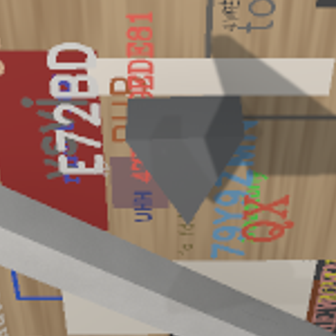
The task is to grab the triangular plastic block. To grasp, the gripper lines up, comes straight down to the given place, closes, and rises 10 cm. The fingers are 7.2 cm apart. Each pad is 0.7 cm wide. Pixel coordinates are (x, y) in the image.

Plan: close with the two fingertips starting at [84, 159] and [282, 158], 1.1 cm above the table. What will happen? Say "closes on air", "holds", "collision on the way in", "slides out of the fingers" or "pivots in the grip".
holds
